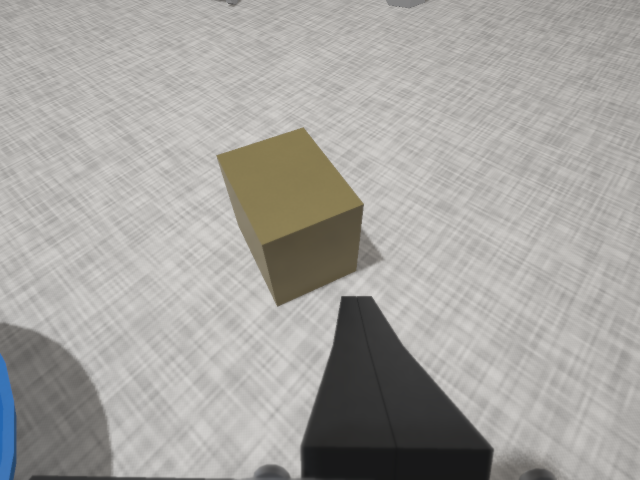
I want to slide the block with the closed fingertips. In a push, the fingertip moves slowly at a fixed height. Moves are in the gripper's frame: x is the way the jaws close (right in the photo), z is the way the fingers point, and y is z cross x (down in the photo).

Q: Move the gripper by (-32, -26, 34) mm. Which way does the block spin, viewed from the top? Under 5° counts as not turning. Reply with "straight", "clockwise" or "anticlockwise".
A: clockwise

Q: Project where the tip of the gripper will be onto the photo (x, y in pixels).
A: (275, 217)
